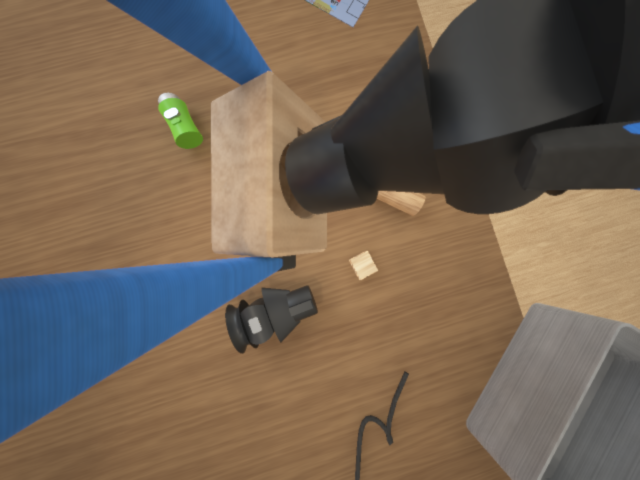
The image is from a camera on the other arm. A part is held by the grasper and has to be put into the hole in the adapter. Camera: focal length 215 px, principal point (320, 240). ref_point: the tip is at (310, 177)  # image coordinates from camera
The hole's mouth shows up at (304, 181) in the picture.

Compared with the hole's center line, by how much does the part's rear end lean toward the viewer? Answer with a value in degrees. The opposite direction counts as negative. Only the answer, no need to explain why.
2

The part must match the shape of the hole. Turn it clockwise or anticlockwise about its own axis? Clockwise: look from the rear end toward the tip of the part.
Anticlockwise

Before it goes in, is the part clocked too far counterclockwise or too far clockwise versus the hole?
clockwise

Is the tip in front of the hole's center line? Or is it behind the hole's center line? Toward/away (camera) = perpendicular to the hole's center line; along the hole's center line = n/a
In front

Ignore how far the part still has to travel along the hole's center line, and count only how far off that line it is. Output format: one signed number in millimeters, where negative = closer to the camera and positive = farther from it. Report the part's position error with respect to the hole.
-3

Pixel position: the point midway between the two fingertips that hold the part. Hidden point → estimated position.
(500, 116)

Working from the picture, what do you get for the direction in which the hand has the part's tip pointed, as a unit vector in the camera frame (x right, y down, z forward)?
[-0.83, 0.08, 0.56]

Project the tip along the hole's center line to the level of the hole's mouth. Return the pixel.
(299, 178)

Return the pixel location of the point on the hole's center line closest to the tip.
(314, 179)

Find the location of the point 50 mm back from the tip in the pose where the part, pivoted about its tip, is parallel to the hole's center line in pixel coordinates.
(463, 151)
